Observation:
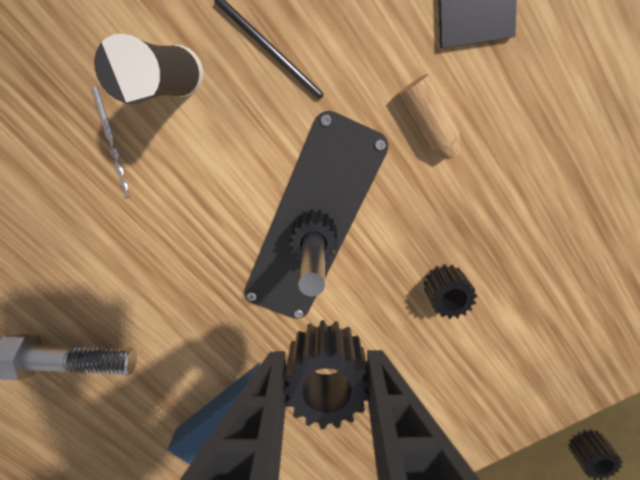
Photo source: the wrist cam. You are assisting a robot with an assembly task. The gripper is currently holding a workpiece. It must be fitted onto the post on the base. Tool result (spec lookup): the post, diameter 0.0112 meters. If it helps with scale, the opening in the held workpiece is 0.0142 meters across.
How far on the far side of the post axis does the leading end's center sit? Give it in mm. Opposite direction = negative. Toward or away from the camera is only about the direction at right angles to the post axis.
4.9

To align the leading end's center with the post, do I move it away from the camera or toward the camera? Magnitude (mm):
Toward, 4.9 mm

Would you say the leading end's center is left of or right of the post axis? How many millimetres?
Right, 5.7 mm

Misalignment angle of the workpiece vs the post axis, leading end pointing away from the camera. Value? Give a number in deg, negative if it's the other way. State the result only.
9

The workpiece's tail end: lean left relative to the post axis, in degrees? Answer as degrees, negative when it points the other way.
1
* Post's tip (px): (311, 284)
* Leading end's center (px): (326, 355)
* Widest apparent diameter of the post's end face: 27 px
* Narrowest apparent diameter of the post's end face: 23 px
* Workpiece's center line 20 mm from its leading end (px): (326, 391)
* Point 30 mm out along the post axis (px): (309, 325)
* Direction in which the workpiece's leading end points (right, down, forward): [0.01, -0.23, 0.97]

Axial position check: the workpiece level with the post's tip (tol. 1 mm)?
No
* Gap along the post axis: 39.6 mm
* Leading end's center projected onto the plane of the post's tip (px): (325, 295)
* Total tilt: 9°
